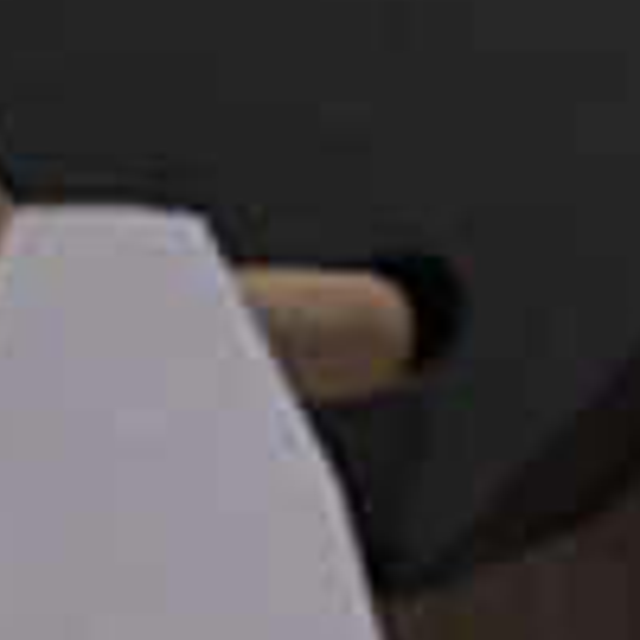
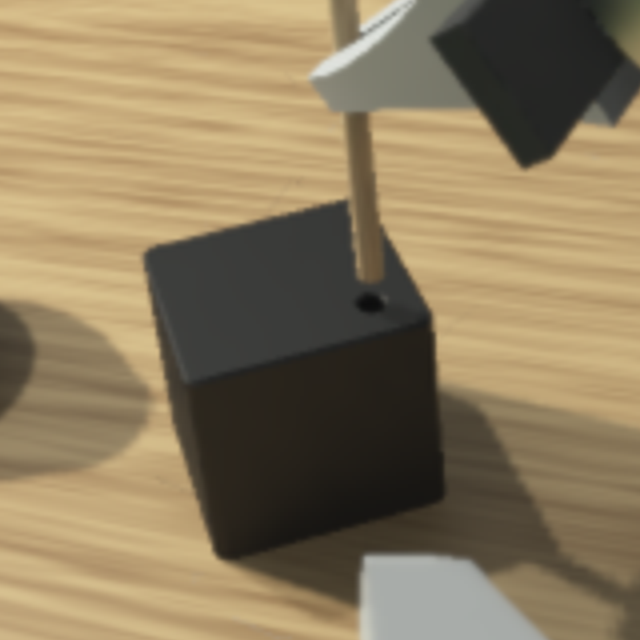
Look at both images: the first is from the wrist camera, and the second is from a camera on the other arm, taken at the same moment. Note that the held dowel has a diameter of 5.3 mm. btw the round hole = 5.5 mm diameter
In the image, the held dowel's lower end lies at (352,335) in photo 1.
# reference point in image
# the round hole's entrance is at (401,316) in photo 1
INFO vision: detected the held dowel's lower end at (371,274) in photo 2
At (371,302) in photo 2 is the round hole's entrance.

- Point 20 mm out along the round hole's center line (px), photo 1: (290,317)
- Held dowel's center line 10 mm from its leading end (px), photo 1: (289,337)
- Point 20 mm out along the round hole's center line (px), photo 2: (364,220)
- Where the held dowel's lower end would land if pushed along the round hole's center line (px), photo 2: (374,304)
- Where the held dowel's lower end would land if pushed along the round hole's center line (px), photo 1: (391,333)

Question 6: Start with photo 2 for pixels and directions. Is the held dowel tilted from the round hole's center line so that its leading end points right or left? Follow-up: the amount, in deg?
Right, 1°

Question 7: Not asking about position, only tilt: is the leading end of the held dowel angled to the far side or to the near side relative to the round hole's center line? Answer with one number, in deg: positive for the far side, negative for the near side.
1

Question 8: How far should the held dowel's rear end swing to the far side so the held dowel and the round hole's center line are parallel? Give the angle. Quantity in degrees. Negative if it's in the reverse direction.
1

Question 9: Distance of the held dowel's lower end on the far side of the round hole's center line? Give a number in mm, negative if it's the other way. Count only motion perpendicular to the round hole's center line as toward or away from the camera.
-0.7

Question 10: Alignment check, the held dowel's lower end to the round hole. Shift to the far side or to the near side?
Far side
